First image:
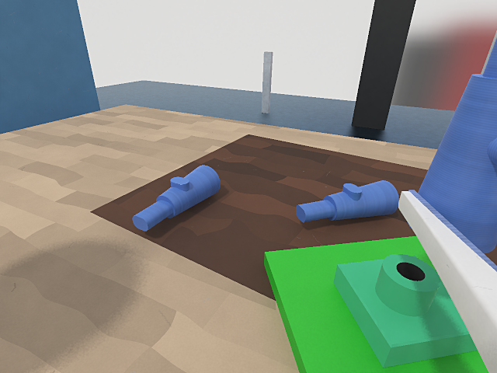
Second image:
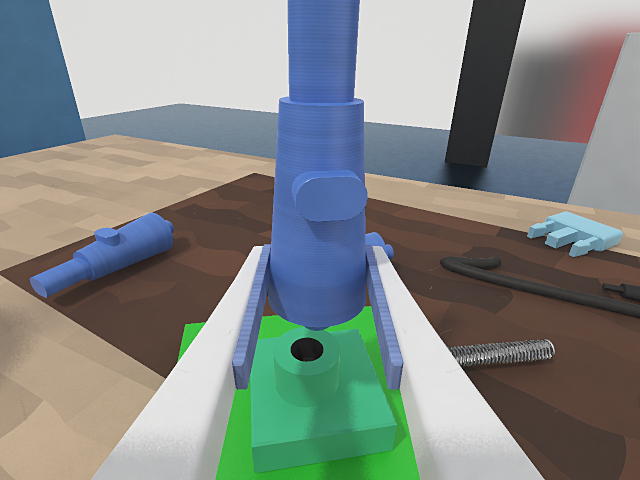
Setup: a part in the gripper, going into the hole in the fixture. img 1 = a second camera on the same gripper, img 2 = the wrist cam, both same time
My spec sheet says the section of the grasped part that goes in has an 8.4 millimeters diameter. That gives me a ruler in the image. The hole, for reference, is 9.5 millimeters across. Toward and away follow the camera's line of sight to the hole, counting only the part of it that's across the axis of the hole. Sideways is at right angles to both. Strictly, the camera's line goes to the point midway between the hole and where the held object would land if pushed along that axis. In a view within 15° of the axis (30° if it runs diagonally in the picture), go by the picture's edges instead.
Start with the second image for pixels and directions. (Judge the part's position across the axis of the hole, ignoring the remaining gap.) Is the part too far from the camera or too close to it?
Too close to the camera, by 6 mm.
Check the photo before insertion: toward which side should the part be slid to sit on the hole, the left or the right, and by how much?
The left, 2 mm
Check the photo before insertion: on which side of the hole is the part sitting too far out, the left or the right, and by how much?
The right, 2 mm
